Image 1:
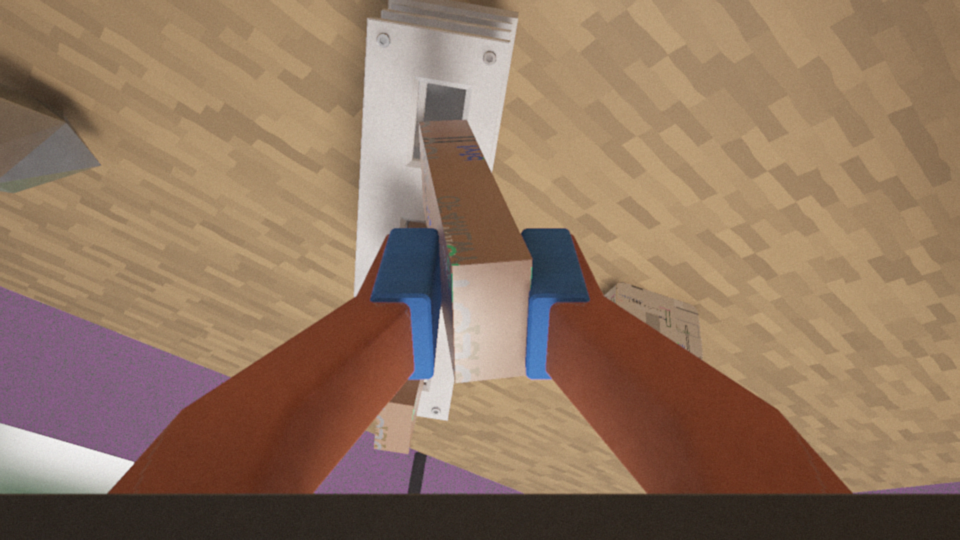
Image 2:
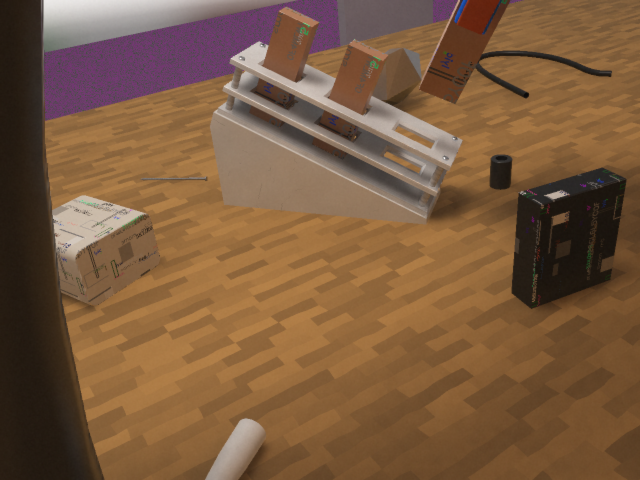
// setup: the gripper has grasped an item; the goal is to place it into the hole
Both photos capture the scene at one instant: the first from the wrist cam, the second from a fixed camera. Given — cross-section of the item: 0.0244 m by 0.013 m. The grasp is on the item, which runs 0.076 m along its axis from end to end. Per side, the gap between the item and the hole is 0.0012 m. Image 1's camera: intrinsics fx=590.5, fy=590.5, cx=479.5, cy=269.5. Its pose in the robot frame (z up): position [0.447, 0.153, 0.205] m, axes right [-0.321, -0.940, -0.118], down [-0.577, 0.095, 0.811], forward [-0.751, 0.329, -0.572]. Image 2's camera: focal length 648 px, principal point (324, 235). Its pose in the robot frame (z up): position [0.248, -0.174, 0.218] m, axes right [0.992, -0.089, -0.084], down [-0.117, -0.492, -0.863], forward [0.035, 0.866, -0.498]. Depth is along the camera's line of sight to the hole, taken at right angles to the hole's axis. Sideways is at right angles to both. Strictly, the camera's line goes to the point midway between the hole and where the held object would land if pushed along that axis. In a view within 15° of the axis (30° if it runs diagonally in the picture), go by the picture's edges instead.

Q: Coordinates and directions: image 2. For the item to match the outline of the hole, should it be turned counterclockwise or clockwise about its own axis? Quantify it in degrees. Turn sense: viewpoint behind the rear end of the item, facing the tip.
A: Clockwise, 8.6°
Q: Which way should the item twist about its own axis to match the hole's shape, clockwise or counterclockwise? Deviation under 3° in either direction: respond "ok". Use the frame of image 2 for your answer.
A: Clockwise
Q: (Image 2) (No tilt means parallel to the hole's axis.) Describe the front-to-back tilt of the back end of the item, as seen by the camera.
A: Leaning toward the camera
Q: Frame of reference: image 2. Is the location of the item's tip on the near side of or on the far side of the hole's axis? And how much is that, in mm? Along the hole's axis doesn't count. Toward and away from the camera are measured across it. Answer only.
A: Near side, 6.3 mm
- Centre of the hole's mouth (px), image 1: (437, 127)
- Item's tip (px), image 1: (444, 163)
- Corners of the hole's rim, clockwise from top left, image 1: (418, 82), (466, 90), (455, 169), (410, 161)
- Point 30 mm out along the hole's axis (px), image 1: (424, 158)
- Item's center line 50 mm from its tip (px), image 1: (469, 249)
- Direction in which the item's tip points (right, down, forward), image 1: [-0.16, -0.51, 0.85]
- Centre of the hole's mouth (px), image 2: (415, 134)
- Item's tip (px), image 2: (438, 91)
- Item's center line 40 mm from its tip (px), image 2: (465, 37)
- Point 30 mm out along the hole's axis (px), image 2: (434, 95)
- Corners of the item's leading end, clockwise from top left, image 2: (422, 78), (458, 92), (455, 104), (418, 89)
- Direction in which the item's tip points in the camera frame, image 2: [-0.25, 0.61, 0.75]
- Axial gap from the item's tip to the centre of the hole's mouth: 35.9 mm
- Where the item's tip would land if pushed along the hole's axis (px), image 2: (415, 138)
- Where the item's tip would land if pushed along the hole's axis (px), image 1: (456, 126)
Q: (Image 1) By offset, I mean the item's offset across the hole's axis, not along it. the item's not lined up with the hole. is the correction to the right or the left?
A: to the left
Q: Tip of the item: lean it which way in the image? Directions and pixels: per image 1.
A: Right
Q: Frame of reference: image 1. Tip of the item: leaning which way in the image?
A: Left
